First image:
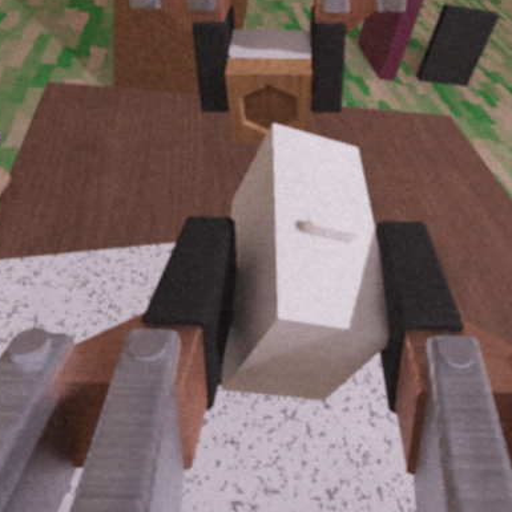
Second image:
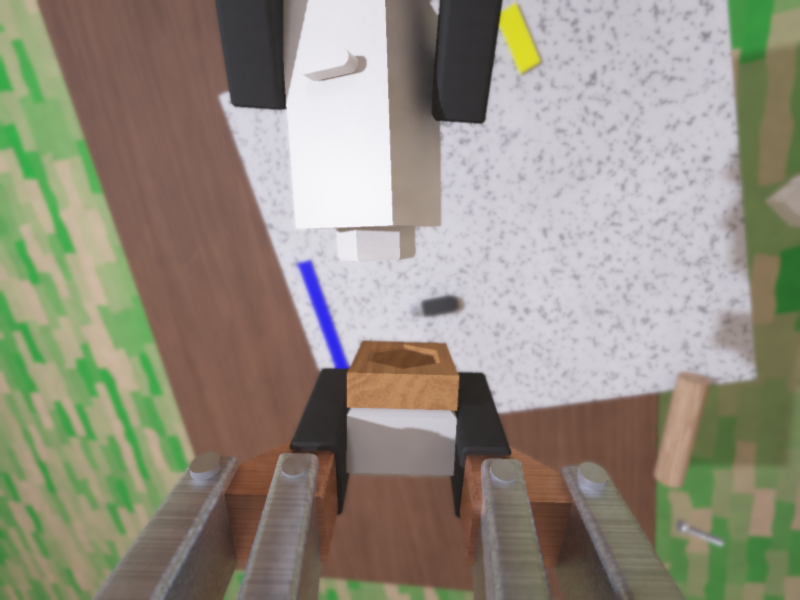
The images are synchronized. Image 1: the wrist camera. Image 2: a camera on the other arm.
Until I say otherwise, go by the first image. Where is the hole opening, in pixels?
(270, 111)
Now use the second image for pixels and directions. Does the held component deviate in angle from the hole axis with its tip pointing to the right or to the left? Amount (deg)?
Right, 3°
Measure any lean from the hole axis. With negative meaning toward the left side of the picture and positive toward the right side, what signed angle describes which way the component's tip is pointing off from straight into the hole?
+3°
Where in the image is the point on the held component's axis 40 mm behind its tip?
(369, 52)
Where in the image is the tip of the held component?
(377, 258)
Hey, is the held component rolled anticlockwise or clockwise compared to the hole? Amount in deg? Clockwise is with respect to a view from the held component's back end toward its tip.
Clockwise, 23°
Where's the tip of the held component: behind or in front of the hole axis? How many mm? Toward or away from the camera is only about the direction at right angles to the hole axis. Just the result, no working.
In front, 5.0 mm
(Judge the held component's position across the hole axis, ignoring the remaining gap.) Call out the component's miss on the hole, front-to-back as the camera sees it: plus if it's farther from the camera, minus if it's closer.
-5.0 mm
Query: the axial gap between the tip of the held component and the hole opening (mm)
22.8 mm
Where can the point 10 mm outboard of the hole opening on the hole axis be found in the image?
(405, 313)
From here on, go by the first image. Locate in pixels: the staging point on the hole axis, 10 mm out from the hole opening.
(268, 135)
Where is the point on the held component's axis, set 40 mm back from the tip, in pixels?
(301, 310)
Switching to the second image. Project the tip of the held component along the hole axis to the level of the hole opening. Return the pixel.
(375, 361)
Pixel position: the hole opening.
(403, 355)
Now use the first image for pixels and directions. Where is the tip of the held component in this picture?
(291, 155)
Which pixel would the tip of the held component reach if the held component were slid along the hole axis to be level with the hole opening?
(292, 96)
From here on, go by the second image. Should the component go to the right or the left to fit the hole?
It should go to the right.
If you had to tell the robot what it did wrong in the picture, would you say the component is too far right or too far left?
I'd say it's too far left.
